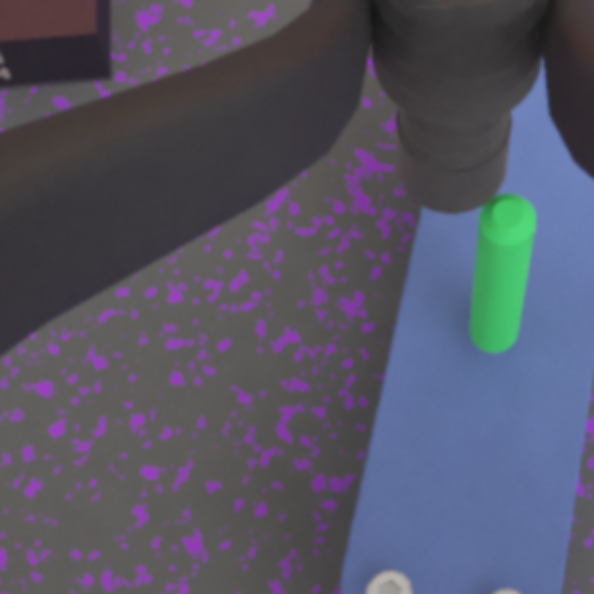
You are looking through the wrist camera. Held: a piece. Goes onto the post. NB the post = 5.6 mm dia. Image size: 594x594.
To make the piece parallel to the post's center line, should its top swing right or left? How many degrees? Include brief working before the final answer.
Lower end at [452, 165]
30 mm back along its center line: [459, 6]
If it were straight, that would be at [459, 6]
The difference has a component of 0.0 px right
At about 12.29 px/mm, that's 0.0 / 12.29 = 0.0 mm
Its top leans asin(0.0 / 30) = 0° that way
So: 0°

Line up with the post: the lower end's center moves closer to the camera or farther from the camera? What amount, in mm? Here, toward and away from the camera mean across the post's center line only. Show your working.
Lower end at [452, 165], post at [508, 213]
Gap along the axis ≈ 0.2 mm
Pushed straight on, it lands at [452, 165]
Its miss has a component of 43.6 px farther from the camera
Scale that way ≈ 9.32 px/mm
Offset = 43.6 / 9.32 = 4.7 mm
So: 4.7 mm closer

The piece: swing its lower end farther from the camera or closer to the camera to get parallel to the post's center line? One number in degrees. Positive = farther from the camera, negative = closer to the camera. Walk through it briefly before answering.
If it were straight, the piece would be seen about 26° from end-on
It's seen about 26° from end-on
Its top leans 26 - 26 = 0°
So: 0
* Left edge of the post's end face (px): [492, 212]
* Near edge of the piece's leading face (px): [447, 215]
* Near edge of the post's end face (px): [507, 227]
